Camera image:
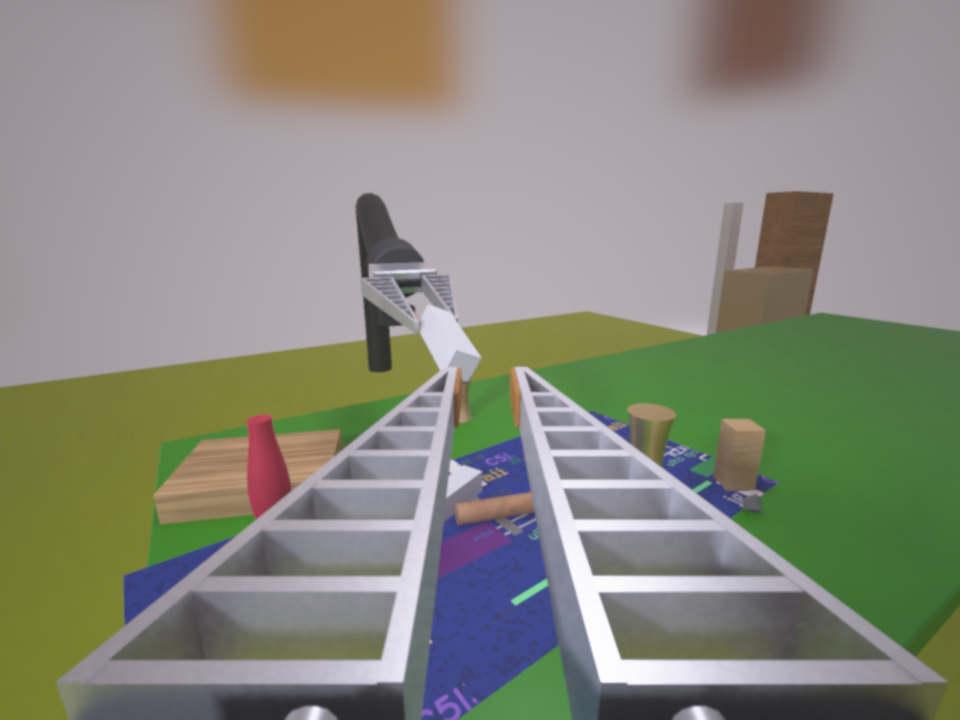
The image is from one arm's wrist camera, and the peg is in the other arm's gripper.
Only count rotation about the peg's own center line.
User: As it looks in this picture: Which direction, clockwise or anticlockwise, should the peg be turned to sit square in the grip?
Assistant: Anticlockwise
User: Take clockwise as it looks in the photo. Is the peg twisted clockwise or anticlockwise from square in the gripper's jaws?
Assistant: Clockwise
